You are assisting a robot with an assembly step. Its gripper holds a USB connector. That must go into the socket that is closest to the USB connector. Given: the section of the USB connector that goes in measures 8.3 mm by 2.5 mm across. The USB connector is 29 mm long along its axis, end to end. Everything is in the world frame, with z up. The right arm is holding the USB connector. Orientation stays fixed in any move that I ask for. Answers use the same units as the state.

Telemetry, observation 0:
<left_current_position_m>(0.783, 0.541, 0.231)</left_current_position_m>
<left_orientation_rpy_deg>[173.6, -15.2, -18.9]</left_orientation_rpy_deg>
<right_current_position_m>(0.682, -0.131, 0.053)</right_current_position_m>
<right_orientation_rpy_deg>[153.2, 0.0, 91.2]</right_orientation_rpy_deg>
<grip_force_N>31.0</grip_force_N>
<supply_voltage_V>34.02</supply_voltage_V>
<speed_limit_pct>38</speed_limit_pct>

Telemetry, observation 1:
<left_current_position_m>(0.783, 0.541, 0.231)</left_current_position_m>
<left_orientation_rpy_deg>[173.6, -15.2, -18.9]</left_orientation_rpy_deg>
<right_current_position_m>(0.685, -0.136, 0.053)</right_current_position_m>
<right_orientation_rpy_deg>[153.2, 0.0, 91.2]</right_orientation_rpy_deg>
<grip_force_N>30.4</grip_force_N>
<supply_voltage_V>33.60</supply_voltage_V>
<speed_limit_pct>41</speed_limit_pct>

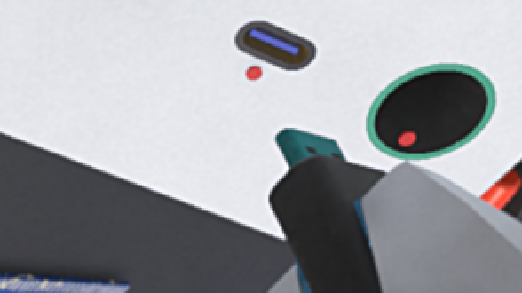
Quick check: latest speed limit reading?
41%
